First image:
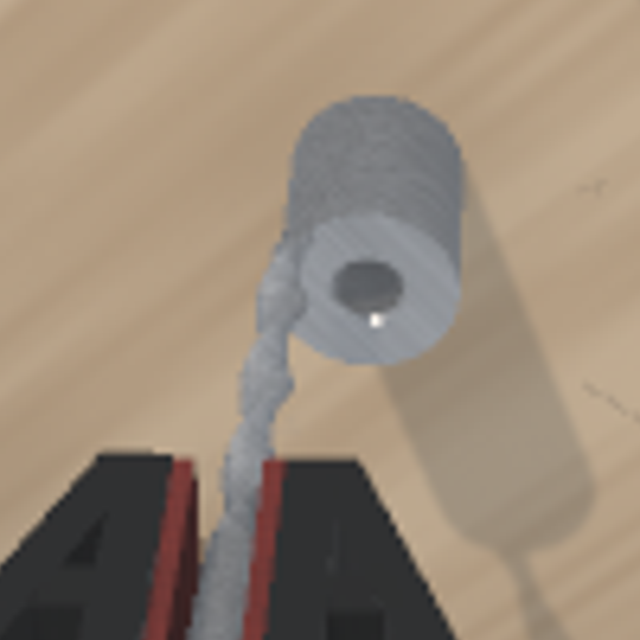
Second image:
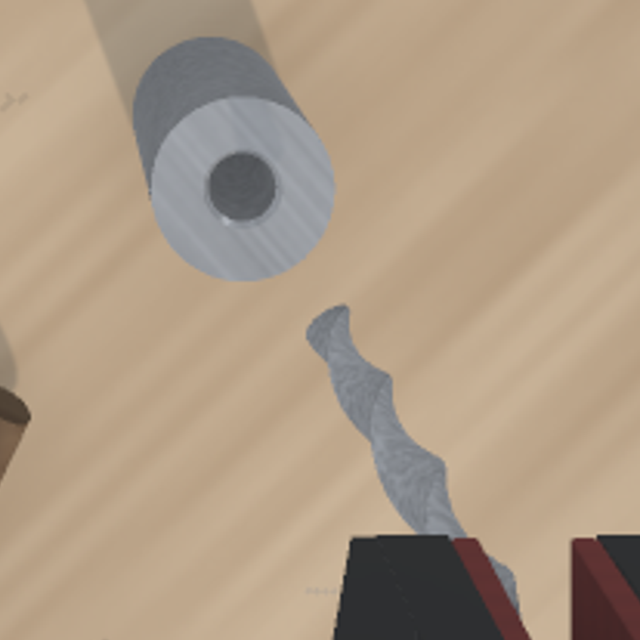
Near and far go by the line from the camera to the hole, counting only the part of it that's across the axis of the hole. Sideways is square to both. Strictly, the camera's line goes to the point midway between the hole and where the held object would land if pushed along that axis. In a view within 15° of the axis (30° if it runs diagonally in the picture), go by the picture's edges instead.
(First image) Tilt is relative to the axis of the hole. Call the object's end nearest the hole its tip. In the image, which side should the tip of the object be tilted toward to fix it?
Left
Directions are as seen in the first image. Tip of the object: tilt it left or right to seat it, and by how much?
Left by 2.0°
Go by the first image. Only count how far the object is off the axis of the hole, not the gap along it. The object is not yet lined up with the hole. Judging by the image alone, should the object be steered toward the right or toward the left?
Toward the right
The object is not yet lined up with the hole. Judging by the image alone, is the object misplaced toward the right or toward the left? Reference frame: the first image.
Toward the left
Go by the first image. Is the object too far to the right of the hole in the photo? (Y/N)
N
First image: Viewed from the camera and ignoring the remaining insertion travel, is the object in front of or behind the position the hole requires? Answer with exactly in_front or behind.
in_front
